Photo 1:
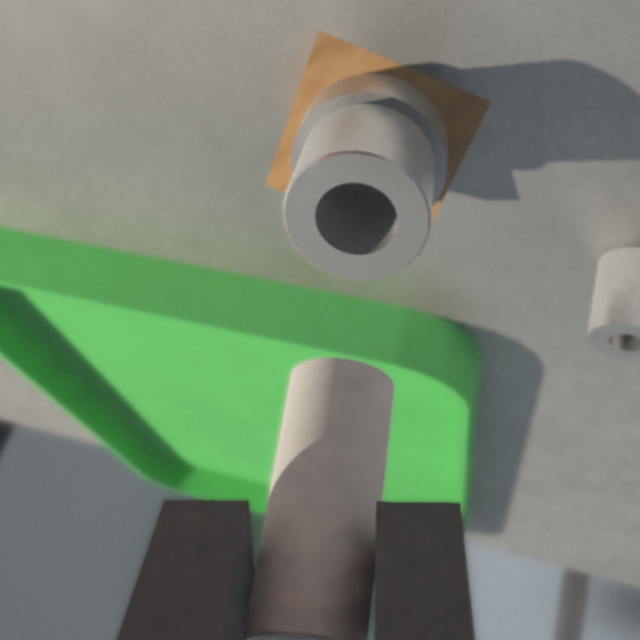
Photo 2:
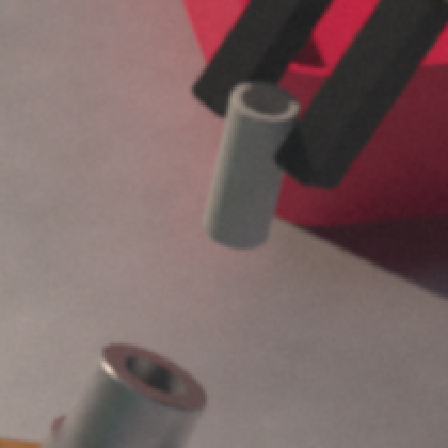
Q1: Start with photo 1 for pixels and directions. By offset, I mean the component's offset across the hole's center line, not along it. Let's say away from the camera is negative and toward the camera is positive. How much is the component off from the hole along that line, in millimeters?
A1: -2.0 mm
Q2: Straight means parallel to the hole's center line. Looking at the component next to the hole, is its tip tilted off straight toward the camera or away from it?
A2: Its tip is tilted off toward the camera.
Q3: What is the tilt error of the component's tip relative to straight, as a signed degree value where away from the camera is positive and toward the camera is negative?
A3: -22°
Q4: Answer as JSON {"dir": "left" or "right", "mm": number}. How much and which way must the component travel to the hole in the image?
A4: {"dir": "left", "mm": 2.8}
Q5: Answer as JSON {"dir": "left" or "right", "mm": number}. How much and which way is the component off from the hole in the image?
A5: {"dir": "right", "mm": 2.8}
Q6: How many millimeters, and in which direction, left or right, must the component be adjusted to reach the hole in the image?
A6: 2.8 mm, left
